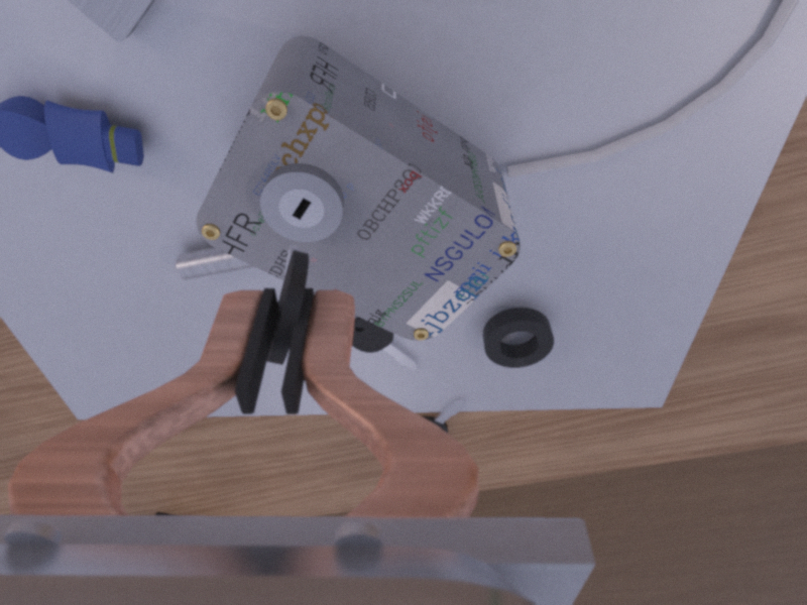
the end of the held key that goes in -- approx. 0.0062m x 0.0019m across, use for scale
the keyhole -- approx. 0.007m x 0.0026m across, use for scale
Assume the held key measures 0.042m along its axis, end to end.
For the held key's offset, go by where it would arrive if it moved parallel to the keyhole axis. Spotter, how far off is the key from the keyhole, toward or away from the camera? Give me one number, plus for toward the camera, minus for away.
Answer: +2 mm
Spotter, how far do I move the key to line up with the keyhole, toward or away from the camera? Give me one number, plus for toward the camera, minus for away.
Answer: -2 mm
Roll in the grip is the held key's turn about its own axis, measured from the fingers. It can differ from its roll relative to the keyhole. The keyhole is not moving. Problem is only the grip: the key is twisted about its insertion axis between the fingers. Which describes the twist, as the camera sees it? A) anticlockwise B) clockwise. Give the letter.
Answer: B
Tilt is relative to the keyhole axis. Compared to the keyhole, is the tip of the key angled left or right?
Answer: Left.
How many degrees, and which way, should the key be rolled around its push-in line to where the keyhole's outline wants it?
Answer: 14.2° clockwise.
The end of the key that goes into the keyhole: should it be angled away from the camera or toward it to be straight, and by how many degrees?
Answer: Toward the camera, 17.7°
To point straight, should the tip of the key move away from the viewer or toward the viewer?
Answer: toward
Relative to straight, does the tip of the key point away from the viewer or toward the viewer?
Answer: away
